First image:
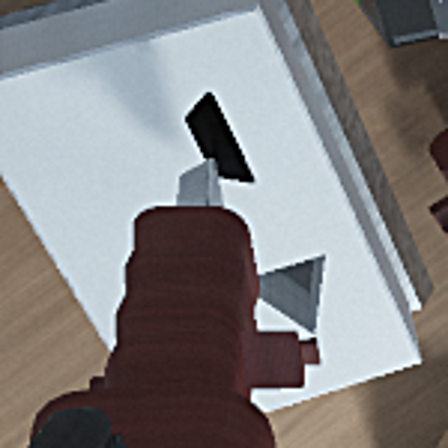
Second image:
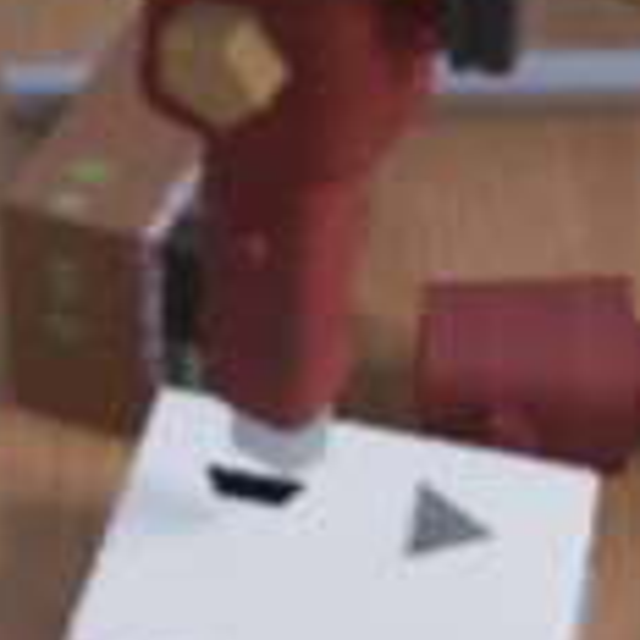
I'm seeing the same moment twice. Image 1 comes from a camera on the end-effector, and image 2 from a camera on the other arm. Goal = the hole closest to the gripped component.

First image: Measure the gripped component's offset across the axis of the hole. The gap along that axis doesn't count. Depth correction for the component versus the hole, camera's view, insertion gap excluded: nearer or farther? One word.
nearer

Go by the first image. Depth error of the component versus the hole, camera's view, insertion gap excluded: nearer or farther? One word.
farther

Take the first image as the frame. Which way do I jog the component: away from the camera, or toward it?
toward

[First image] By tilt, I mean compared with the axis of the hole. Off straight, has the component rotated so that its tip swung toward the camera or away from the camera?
Toward the camera

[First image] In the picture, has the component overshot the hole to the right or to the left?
It has overshot to the left.

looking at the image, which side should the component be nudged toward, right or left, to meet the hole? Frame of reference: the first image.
right

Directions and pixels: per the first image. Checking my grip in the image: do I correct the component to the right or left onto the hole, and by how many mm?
Right, 1.3 mm

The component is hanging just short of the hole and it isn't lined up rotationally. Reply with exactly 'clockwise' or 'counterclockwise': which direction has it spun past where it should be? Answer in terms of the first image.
clockwise

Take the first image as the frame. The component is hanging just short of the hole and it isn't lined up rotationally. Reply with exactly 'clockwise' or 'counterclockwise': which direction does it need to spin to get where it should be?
counterclockwise

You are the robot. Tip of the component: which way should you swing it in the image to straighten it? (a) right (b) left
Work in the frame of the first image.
b
